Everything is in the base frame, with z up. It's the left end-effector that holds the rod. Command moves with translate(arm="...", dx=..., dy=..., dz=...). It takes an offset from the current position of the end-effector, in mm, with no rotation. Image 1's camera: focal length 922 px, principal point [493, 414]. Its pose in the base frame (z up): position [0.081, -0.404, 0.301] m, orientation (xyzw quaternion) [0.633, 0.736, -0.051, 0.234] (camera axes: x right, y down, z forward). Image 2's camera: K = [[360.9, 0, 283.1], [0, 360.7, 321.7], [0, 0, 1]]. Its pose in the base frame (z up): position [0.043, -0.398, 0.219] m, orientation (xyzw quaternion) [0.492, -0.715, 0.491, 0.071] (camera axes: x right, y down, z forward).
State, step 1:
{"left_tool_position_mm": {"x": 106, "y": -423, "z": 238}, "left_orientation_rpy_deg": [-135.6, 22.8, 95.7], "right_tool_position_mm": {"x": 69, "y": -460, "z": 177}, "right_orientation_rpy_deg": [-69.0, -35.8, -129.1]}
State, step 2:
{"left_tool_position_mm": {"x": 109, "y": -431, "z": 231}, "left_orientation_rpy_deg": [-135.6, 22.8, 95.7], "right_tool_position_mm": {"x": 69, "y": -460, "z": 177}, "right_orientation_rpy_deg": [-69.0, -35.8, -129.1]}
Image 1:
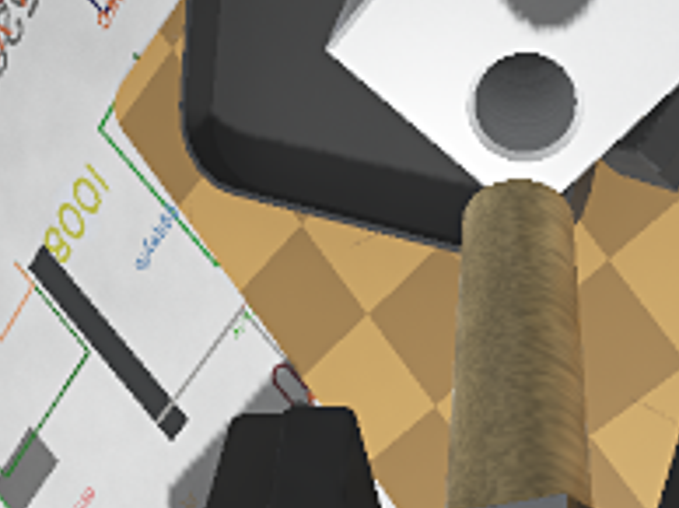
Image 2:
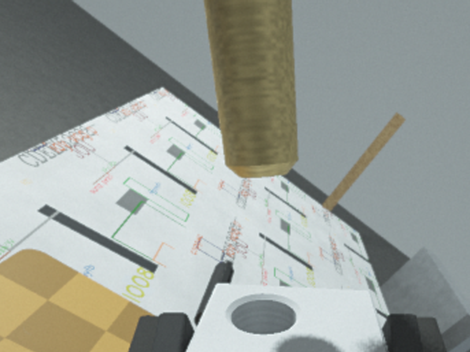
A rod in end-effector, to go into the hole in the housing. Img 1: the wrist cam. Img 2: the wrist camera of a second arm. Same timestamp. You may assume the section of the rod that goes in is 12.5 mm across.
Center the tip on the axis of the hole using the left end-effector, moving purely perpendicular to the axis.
translate(arm="left", dx=-1, dy=1, dz=0)
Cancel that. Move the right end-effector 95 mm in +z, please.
translate(arm="right", dx=0, dy=0, dz=95)
